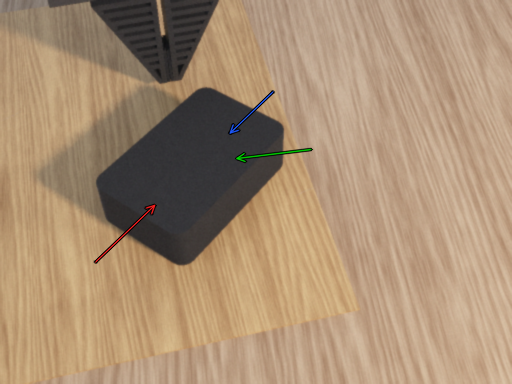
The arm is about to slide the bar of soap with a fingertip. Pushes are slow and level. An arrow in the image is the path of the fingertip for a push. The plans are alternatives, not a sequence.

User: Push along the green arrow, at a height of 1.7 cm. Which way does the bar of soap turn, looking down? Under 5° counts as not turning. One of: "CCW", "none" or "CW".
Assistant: CCW

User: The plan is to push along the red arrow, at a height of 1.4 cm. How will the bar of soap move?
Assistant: It slides along with almost no turn.
